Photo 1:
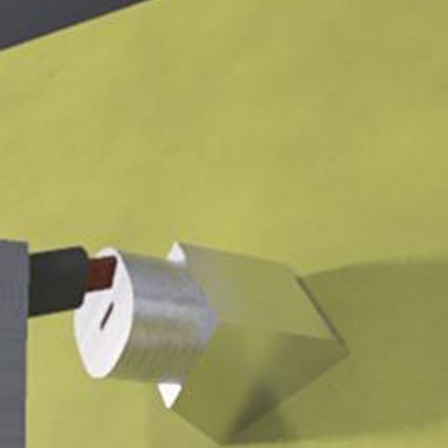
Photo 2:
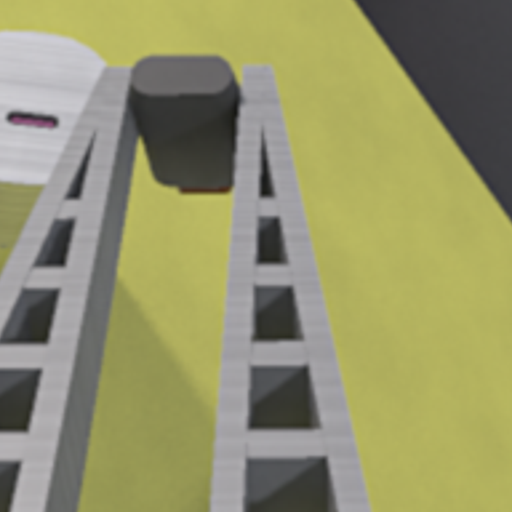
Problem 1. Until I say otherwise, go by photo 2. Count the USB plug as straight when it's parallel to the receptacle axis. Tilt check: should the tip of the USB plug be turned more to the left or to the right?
left
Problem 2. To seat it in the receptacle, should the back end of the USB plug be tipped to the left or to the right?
right
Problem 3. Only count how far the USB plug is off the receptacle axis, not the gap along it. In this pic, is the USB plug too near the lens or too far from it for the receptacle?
Too near
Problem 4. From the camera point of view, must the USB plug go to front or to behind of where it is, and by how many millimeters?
To behind, 17.8 mm
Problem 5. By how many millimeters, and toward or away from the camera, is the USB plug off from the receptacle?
17.8 mm toward the camera.
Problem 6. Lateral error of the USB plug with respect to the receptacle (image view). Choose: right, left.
Right
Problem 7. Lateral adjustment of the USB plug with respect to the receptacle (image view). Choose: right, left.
Left
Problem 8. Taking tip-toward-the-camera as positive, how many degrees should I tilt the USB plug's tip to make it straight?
12 degrees
